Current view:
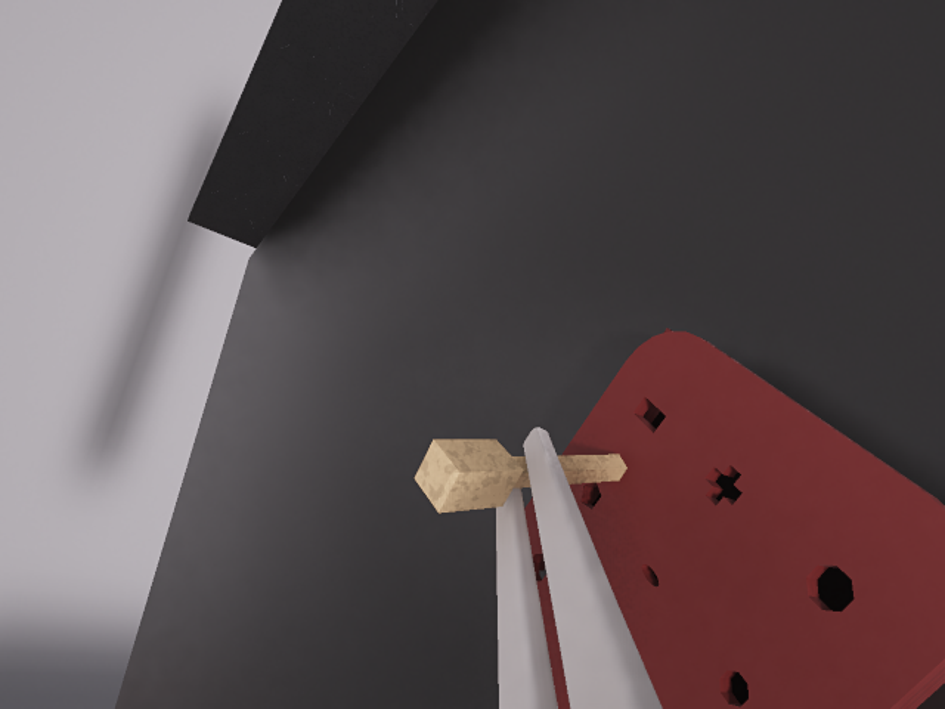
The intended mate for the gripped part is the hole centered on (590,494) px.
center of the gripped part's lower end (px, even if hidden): (616, 467)
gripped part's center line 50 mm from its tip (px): (492, 472)
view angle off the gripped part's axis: 34°
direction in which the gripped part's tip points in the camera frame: [0.74, 0.09, 0.66]
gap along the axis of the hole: 1.0 mm
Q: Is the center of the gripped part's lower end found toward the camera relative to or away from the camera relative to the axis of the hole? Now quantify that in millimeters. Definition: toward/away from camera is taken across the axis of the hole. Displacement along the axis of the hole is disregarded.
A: toward, 8.3 mm
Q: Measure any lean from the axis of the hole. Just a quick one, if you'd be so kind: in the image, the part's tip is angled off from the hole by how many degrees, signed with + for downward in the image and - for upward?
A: -11°
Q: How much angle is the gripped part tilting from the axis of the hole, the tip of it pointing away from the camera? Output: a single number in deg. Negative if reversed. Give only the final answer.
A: 11
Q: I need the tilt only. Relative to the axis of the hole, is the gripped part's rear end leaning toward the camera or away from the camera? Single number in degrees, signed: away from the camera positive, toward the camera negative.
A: -11
